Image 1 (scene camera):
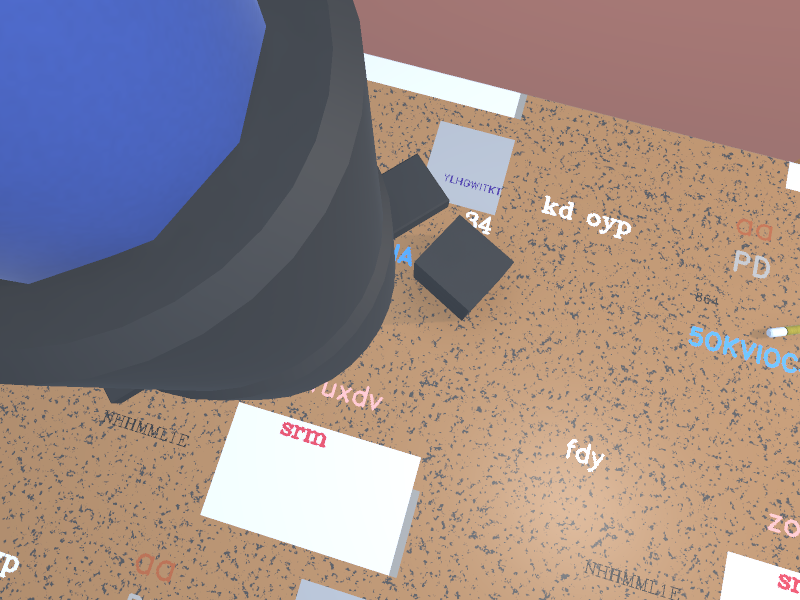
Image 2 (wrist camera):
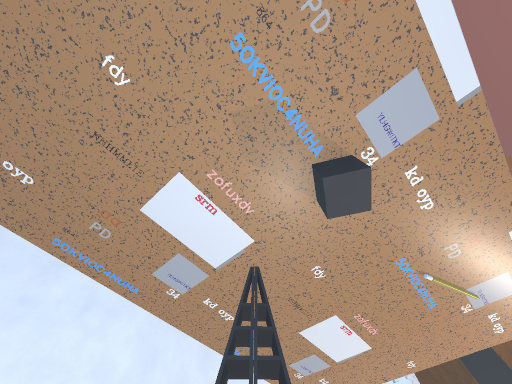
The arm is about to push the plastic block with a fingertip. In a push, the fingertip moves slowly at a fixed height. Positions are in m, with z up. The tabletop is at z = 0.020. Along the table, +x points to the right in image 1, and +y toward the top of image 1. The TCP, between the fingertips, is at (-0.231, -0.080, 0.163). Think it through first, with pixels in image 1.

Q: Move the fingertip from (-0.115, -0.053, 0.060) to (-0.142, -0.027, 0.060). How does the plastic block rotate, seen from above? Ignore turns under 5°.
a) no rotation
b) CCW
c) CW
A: Center of mass: (460, 269)
Path: (515, 311) to (476, 276)
The line of the push goes through the center of mass.
That leaves almost no lever to turn it.
Answer: a
